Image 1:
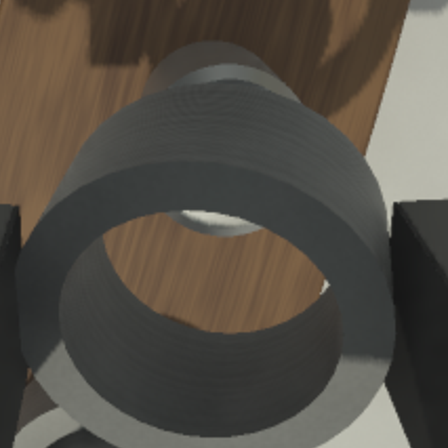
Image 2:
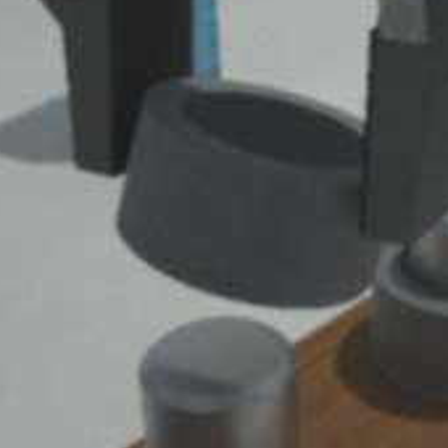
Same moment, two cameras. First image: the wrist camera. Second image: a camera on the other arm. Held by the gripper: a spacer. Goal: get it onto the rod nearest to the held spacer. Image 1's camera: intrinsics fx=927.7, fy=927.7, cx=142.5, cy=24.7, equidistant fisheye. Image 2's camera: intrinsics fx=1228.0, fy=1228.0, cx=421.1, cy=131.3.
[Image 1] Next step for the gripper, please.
Tilt the spacer's tail end 15° right and 9° to the near side, pivoting on its leading end. Move the spacer 4.2 mm right and 5.3 mm to the near side. Then push it straight on.
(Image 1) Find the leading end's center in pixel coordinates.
x=221, y=236
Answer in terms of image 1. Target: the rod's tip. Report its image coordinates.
x=228, y=155
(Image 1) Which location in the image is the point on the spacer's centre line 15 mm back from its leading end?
x=205, y=305
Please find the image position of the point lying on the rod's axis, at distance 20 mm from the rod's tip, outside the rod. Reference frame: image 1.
x=243, y=193
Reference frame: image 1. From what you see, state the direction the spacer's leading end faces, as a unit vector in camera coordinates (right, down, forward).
[0.19, -0.31, 0.93]
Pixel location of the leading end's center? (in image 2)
x=246, y=245
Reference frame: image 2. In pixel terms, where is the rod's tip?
x=218, y=353
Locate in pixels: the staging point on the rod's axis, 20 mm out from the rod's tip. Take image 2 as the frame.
x=211, y=244
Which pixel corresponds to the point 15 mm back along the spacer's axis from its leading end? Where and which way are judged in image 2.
x=270, y=159
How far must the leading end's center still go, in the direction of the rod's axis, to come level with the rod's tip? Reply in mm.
17.1 mm
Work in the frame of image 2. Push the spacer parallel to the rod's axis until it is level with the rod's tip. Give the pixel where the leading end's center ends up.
x=251, y=336
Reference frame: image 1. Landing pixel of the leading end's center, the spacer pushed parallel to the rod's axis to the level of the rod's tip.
x=211, y=198
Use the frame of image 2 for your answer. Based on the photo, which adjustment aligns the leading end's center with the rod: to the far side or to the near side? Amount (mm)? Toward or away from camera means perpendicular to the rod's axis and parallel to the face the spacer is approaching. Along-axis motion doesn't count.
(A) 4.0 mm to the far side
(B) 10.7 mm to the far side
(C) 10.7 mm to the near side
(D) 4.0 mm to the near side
D
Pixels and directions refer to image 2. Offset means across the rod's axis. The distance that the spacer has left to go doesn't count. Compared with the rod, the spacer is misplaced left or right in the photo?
Right
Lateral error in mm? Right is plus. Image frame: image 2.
5.4 mm
